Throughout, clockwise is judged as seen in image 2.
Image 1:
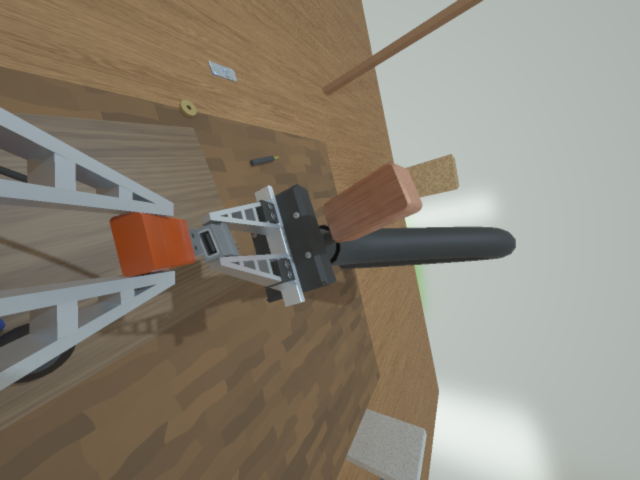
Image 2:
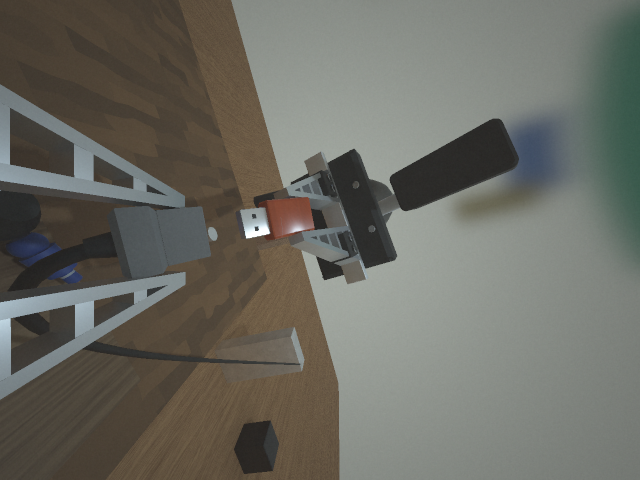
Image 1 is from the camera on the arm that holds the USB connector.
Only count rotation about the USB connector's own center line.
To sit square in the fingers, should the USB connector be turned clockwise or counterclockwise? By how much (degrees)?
counterclockwise, 12.2°
